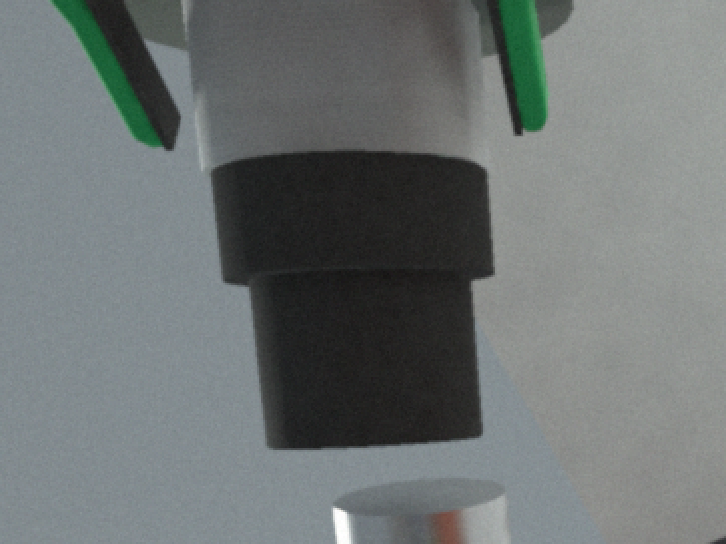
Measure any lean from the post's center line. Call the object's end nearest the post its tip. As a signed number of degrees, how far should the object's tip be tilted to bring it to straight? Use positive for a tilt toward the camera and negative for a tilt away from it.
-7°

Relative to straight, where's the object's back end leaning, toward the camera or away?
It's leaning away from the camera.

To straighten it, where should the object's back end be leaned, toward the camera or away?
It should be leaned toward the camera.

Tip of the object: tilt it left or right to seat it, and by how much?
Right by 2°

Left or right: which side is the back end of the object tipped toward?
Right

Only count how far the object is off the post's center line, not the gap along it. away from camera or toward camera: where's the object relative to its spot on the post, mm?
away from camera, 2.5 mm

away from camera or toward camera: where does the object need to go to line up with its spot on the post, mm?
toward camera, 2.5 mm

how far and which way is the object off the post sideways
4.7 mm left
